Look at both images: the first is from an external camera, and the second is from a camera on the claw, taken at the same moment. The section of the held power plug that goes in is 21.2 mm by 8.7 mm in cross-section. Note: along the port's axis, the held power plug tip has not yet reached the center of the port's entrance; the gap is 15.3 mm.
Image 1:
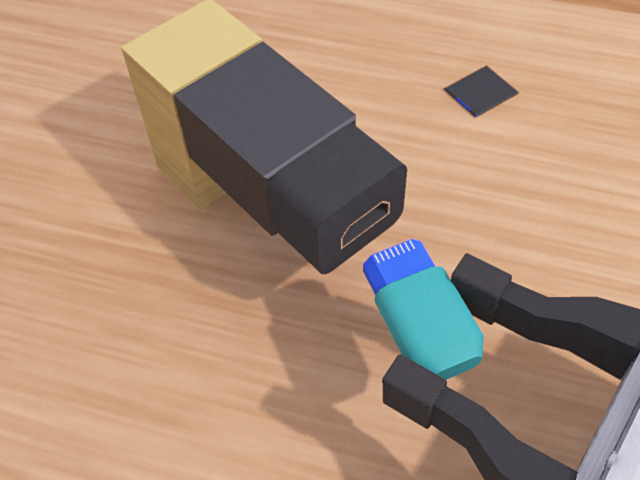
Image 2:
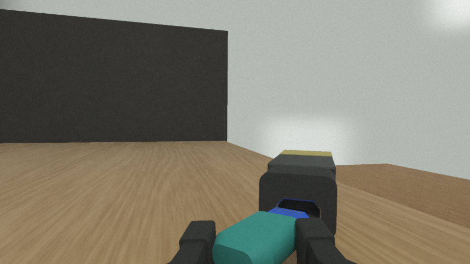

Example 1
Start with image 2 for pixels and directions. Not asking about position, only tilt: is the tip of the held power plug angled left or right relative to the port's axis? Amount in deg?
18 deg right
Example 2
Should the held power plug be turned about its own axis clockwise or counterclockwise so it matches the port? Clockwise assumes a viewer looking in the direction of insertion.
Clockwise
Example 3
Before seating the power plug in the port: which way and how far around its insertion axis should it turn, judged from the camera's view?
clockwise 3°
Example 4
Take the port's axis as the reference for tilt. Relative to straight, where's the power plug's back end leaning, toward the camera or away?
It's leaning away from the camera.
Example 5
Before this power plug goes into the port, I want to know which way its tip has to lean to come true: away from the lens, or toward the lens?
Away from the lens
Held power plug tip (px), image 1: (391, 253)
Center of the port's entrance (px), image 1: (365, 222)
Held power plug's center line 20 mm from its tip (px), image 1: (418, 301)
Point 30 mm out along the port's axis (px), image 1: (428, 277)
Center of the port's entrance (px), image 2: (298, 208)
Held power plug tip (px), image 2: (290, 218)
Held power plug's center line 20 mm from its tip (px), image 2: (269, 233)
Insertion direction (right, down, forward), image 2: [0.31, -0.04, 0.95]
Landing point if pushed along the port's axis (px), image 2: (293, 208)
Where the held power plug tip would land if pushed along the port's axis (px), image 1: (360, 226)
